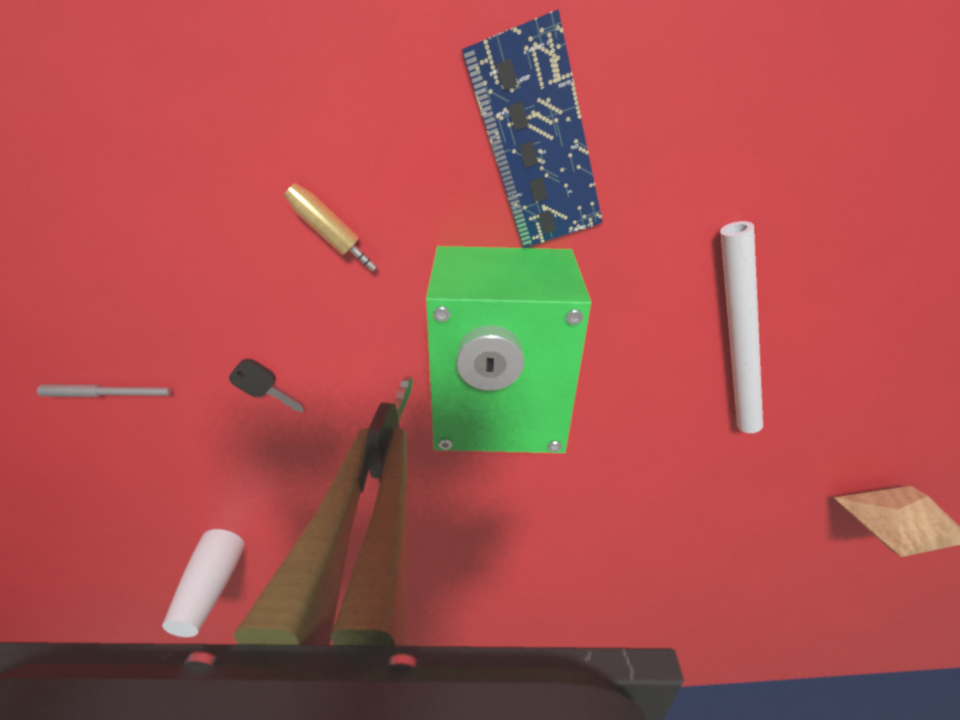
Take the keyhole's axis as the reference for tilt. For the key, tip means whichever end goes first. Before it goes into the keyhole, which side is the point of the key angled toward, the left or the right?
It's angled toward the right.
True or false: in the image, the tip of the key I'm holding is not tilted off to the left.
True
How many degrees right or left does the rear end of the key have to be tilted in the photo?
7° right.
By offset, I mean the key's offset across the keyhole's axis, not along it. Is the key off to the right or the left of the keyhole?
It's off to the left.
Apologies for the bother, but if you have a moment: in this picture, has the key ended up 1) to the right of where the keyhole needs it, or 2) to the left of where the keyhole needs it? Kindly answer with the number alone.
2
